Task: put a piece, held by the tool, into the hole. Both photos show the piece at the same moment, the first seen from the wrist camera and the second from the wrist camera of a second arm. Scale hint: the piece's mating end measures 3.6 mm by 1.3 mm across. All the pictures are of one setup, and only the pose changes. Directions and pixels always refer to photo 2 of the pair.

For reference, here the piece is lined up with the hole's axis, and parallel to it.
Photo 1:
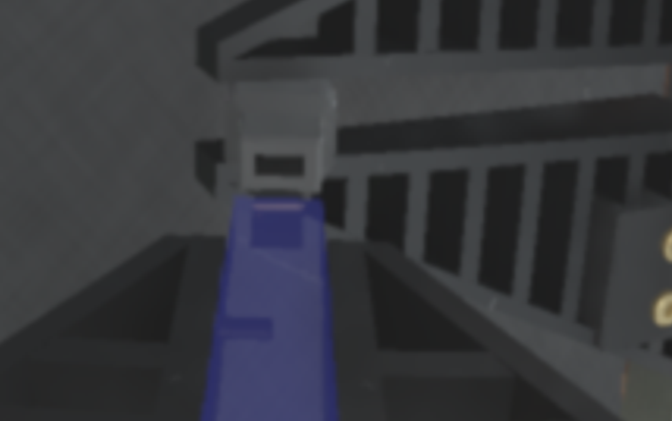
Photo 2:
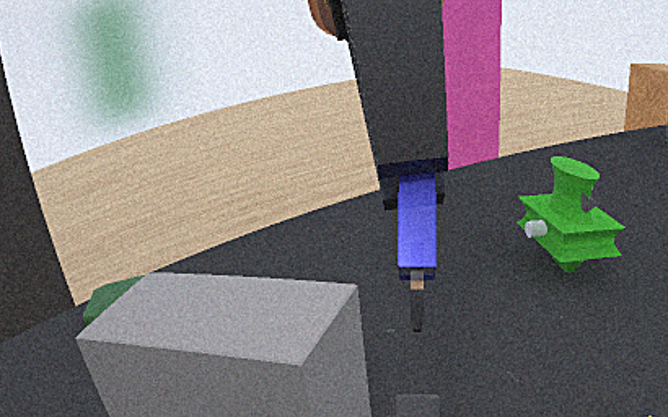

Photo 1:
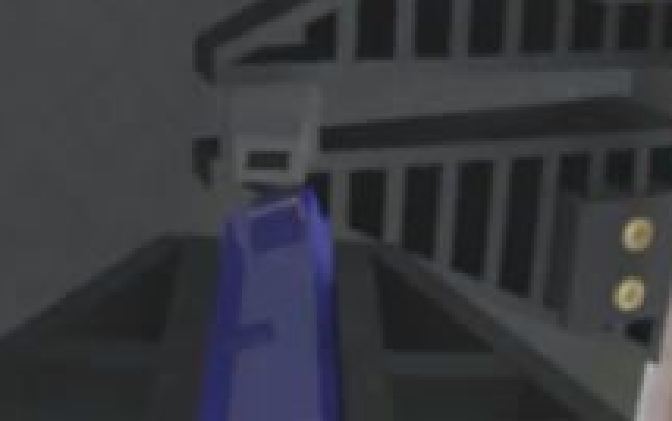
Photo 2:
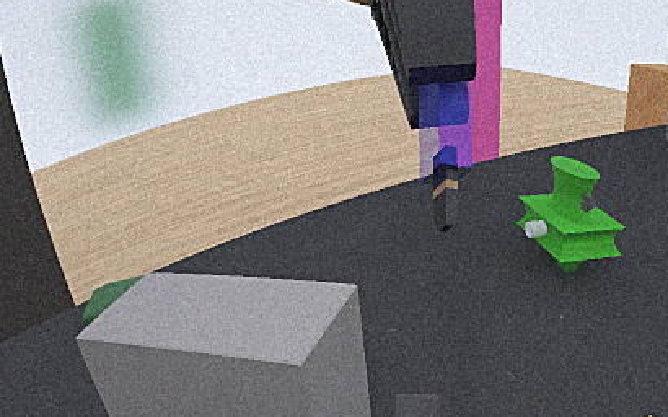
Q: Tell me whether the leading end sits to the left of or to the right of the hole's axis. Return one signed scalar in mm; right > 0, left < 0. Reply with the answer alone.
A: 3

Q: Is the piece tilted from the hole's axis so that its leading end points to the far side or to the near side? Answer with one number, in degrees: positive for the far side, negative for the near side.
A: 0

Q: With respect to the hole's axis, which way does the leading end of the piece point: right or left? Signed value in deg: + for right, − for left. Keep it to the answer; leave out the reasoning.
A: 0

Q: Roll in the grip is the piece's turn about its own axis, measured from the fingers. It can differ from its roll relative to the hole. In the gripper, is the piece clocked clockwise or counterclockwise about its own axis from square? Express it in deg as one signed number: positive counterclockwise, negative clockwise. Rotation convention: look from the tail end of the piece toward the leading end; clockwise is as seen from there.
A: 21

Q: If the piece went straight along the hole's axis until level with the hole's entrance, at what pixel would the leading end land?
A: x=447, y=395

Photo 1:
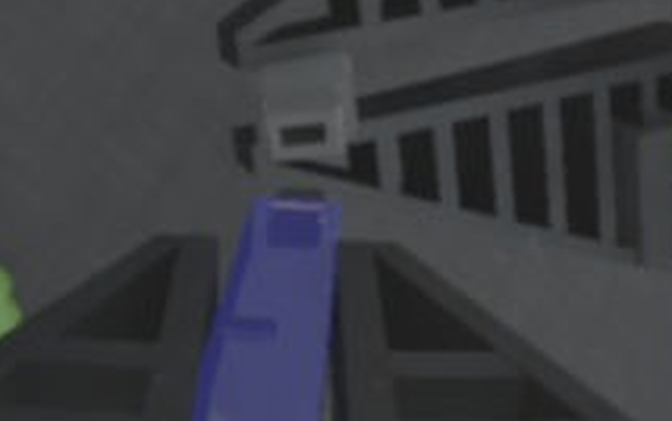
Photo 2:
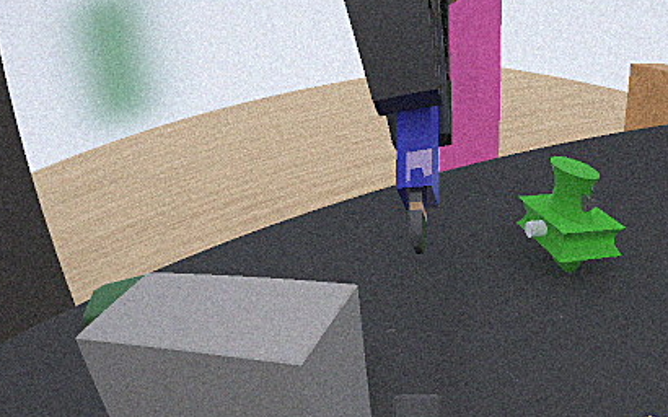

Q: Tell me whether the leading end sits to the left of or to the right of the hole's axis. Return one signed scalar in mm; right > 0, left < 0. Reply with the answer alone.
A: 0

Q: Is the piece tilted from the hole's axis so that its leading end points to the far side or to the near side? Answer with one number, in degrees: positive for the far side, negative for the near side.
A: -3

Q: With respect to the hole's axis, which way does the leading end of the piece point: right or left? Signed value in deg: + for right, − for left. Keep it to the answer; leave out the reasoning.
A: 0

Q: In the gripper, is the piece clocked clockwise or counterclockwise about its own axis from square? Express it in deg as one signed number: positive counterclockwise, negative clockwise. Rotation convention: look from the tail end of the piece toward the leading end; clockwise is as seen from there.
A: 0

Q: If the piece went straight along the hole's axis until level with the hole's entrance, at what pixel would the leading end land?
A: x=418, y=395

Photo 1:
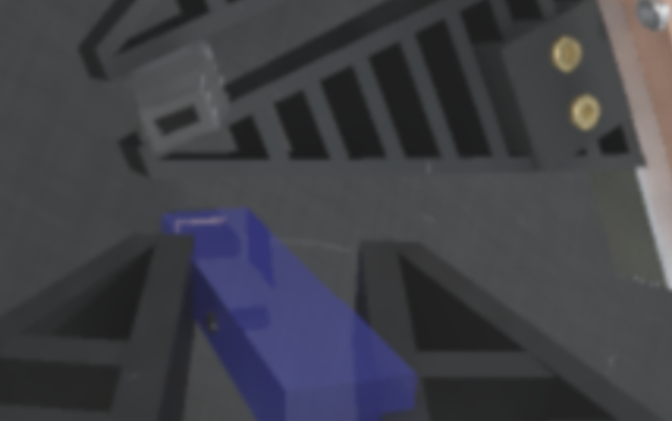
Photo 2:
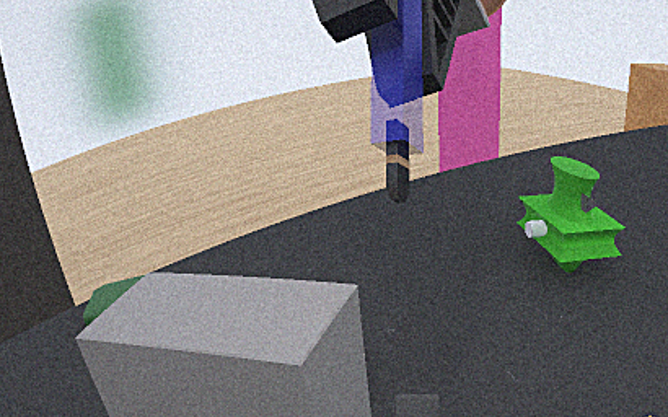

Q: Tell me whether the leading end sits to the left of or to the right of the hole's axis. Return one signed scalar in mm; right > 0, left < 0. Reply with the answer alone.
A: -2

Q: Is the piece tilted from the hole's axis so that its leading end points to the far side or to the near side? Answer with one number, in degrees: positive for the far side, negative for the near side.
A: 10

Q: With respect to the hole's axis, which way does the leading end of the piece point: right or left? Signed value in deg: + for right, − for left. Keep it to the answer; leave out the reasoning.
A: 1

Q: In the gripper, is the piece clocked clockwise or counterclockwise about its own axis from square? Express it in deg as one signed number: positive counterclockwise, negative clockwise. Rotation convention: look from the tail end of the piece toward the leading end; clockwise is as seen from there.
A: 3

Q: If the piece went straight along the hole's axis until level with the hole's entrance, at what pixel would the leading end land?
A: x=397, y=395
